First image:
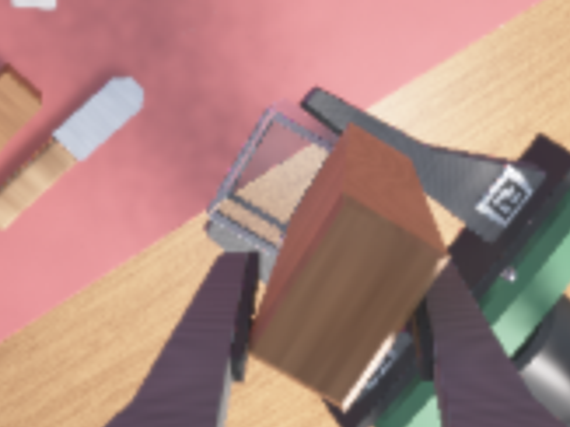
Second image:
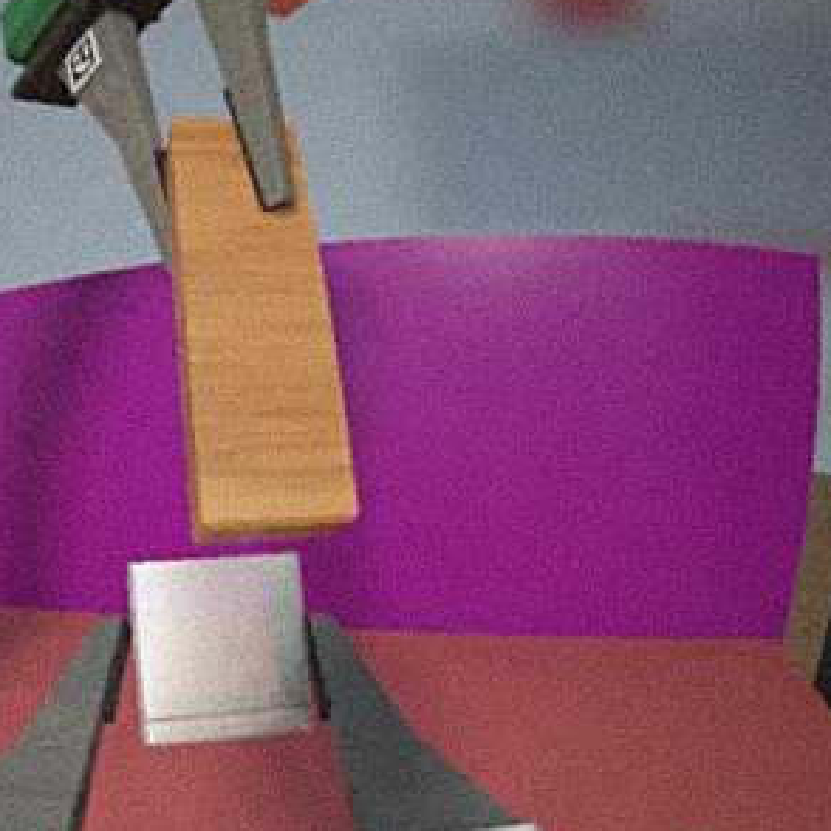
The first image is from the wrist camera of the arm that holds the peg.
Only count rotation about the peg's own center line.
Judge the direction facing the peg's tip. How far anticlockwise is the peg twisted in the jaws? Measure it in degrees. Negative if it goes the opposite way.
32
